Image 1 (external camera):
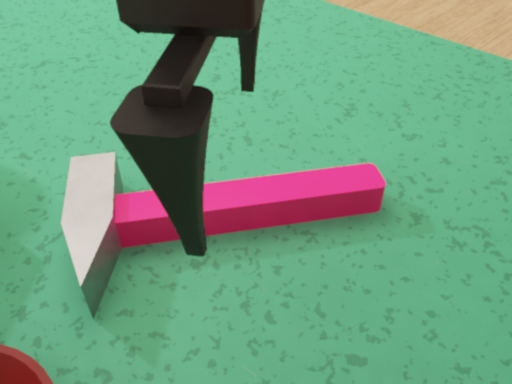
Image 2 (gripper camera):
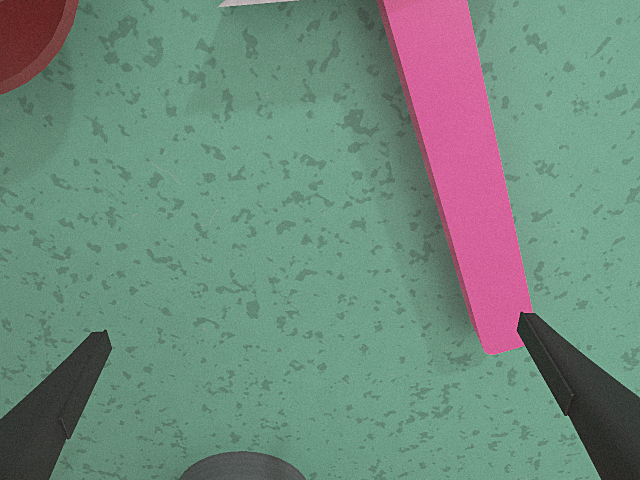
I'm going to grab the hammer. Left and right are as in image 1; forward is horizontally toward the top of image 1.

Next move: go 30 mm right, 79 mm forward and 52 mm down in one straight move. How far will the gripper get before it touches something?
All the way
